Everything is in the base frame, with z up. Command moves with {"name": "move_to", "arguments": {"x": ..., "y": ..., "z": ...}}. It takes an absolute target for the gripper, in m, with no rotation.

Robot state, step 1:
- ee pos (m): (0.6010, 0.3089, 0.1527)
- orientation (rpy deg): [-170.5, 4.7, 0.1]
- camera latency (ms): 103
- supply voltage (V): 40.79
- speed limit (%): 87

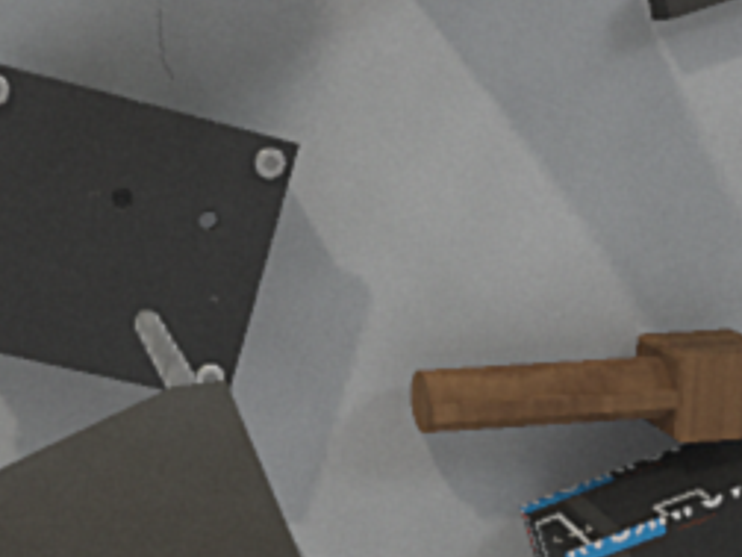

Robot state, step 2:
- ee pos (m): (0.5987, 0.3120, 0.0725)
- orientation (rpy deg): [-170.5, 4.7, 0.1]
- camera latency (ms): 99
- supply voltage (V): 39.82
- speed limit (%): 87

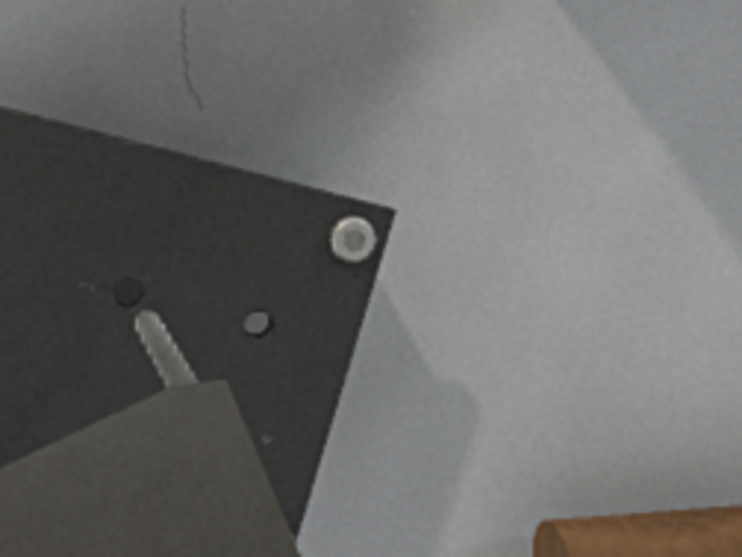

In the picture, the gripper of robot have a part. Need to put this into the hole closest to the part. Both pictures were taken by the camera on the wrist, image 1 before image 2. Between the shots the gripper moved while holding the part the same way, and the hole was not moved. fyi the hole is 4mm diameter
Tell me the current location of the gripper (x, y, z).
(0.5987, 0.3120, 0.0725)

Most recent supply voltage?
39.82 V
